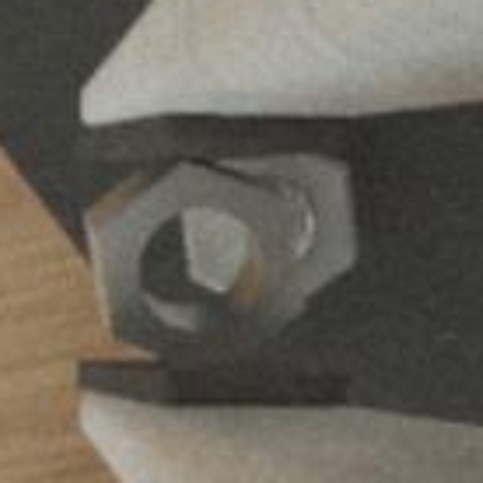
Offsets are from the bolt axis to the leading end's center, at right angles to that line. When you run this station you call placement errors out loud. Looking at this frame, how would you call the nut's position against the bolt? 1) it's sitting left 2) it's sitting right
1
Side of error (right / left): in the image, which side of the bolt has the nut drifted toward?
Left
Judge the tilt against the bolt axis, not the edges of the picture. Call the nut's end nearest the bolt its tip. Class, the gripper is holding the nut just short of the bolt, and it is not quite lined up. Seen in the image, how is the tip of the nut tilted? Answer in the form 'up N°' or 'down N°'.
up 6°
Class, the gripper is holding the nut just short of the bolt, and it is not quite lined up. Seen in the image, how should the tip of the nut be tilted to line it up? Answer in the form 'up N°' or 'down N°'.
down 6°
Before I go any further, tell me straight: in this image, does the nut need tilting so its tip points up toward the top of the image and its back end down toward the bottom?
No
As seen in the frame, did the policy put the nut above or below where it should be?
Above
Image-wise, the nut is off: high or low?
High
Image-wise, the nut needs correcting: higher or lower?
Lower
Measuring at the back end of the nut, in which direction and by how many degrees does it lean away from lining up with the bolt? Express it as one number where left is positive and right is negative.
-17°
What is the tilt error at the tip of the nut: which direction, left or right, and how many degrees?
Left, 17°
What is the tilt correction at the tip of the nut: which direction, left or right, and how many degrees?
Right, 17°
